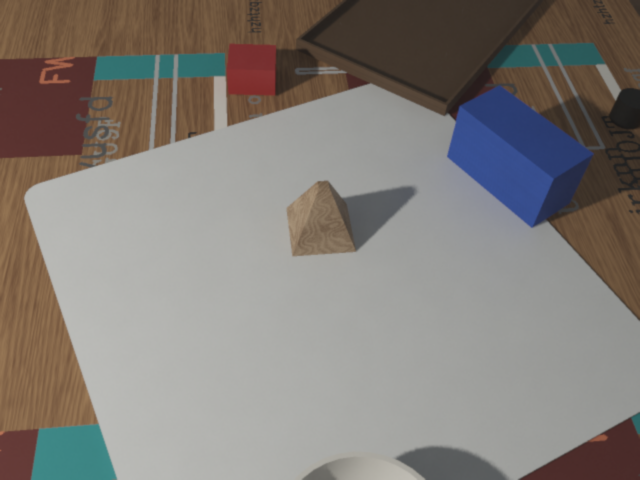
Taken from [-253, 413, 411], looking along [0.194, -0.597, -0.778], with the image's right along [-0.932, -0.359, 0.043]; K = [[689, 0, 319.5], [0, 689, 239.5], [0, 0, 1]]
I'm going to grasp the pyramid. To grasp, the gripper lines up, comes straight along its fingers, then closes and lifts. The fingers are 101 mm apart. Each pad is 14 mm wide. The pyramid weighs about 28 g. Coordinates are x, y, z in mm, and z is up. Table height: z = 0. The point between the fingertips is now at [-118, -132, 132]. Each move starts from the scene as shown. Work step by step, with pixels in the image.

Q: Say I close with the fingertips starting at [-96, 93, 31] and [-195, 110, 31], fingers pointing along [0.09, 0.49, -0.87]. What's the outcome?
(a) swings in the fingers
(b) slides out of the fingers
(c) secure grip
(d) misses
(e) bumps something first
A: Open fingertips: [256, 186] and [375, 244]
Their height above the table: 31 mm
Way in: clear.
The fingers overlap it by 26 mm from their tips.
They meet a corner or a slope.
That's too steep for friction to hold.
Answer: b

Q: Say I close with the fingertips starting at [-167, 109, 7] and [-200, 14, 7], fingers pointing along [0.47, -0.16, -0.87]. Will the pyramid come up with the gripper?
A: Open fingertips: [336, 252] and [414, 179]
Their height above the table: 7 mm
Way in: clear.
The fingers overlap it by 8 mm from their tips.
They only catch its edge, so the first finger pushes it aside.
Answer: No

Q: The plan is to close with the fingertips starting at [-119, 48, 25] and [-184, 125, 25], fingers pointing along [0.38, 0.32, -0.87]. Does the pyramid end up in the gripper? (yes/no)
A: Open fingertips: [307, 163] and [352, 260]
Their height above the table: 25 mm
Way in: clear.
The fingers overlap it by 18 mm from their tips.
Width at the pads: 31 mm
Once gripped, the pads press on it about 25° from head-on.
Weight: about 28 g
Center of mass: [321, 217]
The pads can hold that.
Answer: yes
